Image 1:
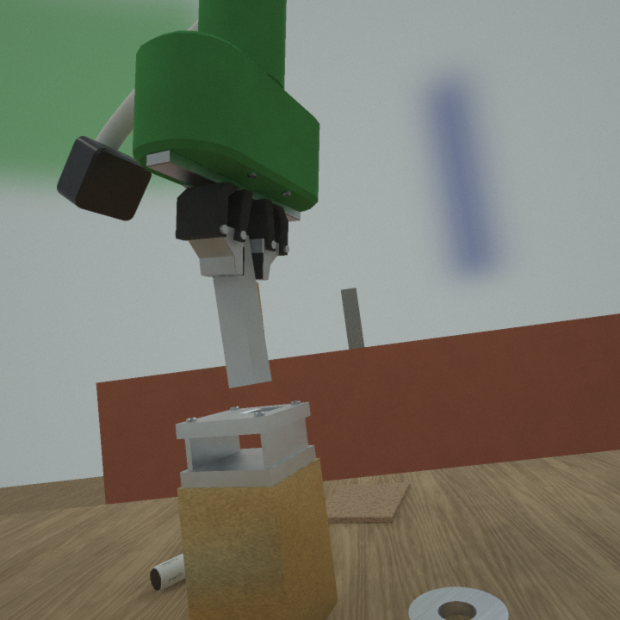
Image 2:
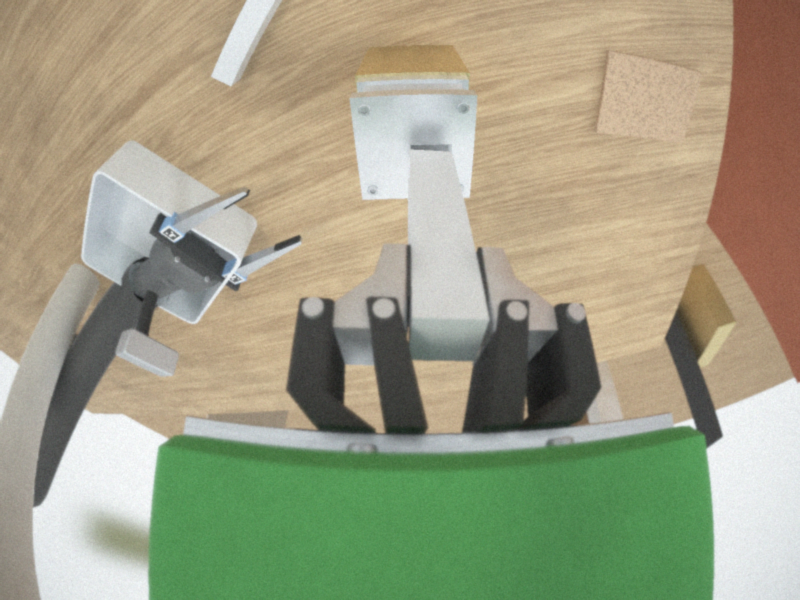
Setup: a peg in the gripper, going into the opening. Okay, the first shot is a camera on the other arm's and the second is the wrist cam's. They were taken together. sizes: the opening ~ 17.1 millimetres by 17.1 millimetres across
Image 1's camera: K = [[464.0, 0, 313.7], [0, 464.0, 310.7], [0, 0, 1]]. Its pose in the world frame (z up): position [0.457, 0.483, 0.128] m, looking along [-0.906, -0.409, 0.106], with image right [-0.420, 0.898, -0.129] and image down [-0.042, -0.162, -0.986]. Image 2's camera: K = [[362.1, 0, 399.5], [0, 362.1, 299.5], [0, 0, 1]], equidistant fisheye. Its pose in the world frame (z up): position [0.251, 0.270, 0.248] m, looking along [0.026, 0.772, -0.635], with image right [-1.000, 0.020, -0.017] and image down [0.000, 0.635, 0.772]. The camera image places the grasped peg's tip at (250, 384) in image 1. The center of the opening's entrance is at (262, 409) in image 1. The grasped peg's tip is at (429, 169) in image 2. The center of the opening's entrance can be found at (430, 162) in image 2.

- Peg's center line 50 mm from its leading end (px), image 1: (236, 294)
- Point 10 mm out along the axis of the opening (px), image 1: (260, 390)
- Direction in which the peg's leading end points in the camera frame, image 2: [0.01, -0.74, 0.67]
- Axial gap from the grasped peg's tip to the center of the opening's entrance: 0.0141 m
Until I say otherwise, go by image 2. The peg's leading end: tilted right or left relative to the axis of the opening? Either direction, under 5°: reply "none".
none
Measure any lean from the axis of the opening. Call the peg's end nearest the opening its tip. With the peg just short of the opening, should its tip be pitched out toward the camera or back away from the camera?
Out toward the camera
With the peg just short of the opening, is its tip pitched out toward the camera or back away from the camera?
Back away from the camera
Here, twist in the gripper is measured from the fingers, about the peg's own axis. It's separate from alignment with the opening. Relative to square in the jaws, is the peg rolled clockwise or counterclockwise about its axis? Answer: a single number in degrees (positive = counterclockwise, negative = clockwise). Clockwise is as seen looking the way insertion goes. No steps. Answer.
-0.1
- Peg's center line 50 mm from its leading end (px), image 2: (437, 247)
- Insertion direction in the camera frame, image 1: [0.13, 0.99, -0.11]
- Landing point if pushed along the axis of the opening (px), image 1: (253, 410)
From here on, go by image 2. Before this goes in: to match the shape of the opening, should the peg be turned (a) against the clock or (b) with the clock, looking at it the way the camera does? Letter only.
a
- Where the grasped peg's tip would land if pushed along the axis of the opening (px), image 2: (427, 153)
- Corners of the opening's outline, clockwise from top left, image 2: (410, 145), (450, 145), (448, 178), (411, 179)
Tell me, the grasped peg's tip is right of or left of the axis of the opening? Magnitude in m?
Left, 0.0006 m
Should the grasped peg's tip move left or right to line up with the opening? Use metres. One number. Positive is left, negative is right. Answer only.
-0.0006
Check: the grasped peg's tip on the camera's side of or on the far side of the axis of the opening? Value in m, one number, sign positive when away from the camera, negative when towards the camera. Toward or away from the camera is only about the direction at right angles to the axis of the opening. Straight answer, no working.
-0.0049
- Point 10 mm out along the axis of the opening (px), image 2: (431, 174)
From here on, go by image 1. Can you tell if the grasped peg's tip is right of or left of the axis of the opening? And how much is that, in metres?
Left, 0.0047 m
